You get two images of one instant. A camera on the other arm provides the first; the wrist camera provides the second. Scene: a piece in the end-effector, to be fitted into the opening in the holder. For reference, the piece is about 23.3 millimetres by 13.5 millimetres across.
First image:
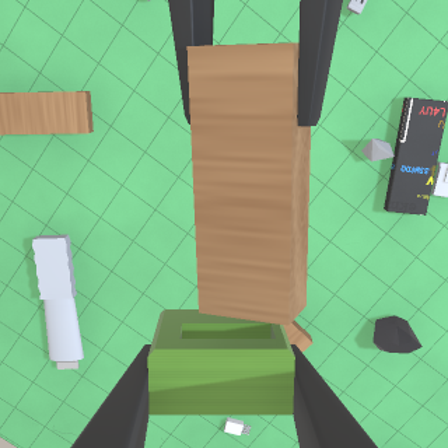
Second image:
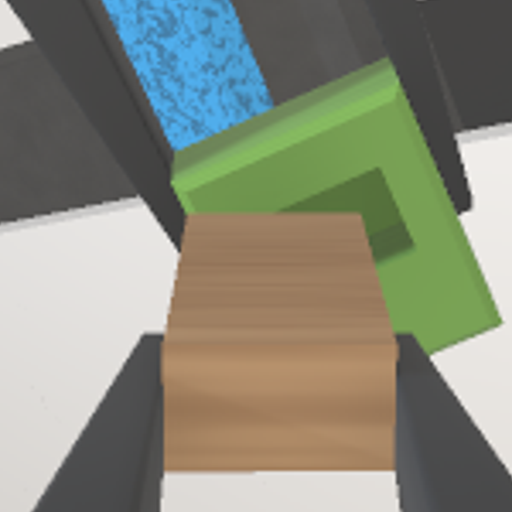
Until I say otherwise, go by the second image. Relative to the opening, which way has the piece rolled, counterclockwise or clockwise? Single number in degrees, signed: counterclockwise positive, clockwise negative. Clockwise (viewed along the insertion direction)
-25
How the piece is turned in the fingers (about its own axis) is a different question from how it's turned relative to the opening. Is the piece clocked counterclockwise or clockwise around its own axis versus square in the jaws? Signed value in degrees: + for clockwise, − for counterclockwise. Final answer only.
0
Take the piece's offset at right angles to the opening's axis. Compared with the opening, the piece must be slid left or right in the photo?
Right
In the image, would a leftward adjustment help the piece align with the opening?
No
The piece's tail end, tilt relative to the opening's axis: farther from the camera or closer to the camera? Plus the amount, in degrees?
7° closer
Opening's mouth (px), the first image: [227, 330]
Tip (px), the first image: [252, 309]
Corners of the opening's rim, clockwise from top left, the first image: [182, 323], [271, 323], [276, 339], [179, 339]
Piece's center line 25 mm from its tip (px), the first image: [252, 209]
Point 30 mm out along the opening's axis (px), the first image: [228, 211]
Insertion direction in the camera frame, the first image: [0.00, 0.96, 0.30]
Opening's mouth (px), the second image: [321, 243]
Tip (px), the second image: [274, 261]
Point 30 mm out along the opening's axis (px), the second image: [334, 328]
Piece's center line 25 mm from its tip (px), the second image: [276, 312]
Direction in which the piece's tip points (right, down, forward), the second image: [-0.03, -0.29, 0.96]
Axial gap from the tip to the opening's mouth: 6 mm
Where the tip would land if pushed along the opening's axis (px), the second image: [272, 244]
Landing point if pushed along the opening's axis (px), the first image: [252, 333]
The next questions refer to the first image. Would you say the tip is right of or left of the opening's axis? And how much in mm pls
6 mm right
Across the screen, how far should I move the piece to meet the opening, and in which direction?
6 mm to the left
